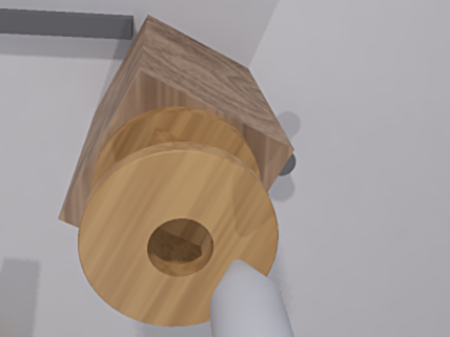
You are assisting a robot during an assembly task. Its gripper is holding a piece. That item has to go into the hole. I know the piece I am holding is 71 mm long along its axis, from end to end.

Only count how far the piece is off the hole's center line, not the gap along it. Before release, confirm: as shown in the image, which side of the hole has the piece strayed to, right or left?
Right
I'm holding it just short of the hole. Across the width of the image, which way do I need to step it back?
To the left.
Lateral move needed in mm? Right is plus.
-15.1 mm
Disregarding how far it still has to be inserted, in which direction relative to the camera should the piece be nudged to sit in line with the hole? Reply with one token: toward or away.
toward
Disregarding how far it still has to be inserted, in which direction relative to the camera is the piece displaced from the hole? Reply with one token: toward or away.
away
